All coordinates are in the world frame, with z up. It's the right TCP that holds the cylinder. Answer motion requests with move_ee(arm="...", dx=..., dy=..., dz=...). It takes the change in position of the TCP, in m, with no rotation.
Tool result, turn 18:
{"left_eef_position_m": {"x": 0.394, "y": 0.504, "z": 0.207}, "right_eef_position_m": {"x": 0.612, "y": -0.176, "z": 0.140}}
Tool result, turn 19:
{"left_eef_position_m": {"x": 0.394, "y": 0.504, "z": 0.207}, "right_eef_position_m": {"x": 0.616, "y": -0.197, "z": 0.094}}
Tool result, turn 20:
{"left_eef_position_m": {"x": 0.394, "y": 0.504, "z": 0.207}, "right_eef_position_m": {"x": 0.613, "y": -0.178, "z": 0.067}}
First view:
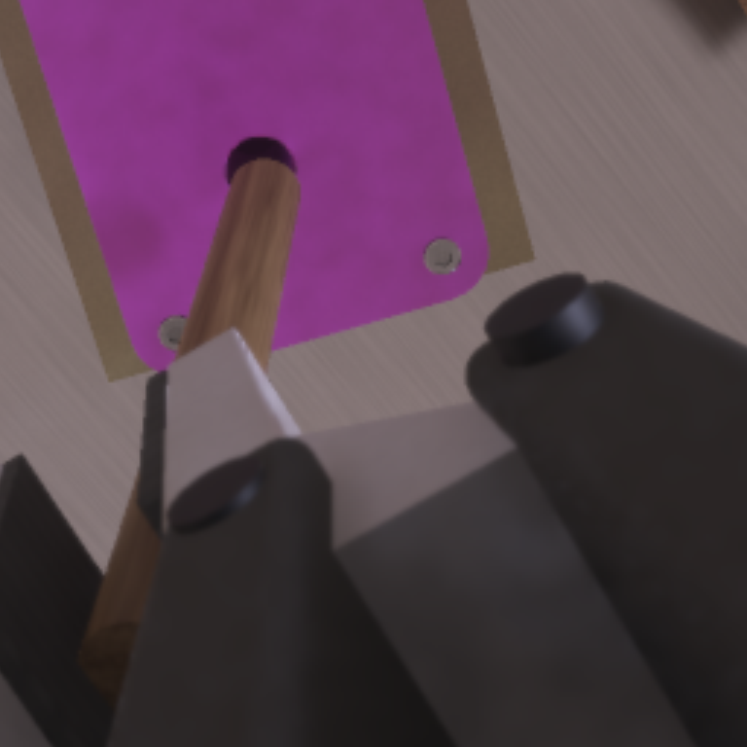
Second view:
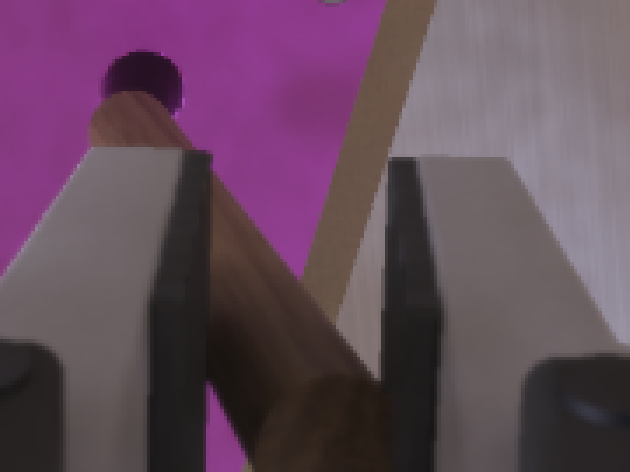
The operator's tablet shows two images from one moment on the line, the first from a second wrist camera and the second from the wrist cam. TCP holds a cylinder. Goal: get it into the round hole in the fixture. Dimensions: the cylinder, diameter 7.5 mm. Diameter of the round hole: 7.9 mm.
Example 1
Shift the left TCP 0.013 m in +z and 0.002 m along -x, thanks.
move_ee(arm="left", dx=-0.002, dy=0.000, dz=0.013)

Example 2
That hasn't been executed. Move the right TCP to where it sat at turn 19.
move_ee(arm="right", dx=0.003, dy=-0.019, dz=0.027)
